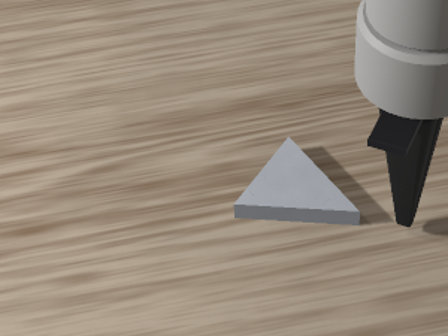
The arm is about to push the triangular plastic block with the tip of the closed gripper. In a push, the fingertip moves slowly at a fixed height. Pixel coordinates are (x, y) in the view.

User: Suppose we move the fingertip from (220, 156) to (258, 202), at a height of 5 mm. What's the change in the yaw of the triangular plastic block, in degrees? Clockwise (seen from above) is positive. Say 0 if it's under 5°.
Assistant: -20
